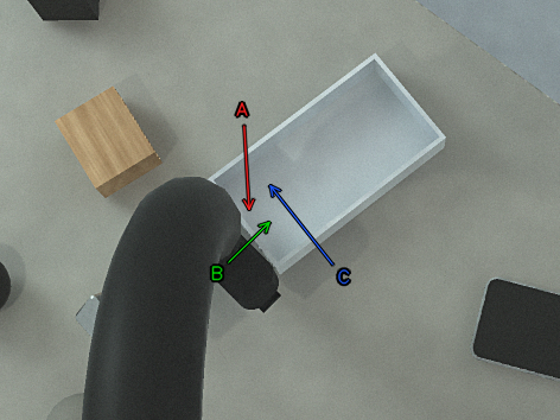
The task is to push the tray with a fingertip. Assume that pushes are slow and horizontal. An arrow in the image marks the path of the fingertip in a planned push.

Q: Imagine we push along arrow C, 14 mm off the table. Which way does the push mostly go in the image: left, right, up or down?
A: up

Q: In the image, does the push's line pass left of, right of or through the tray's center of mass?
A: Left of it

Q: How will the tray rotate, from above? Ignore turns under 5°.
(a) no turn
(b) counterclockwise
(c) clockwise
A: c
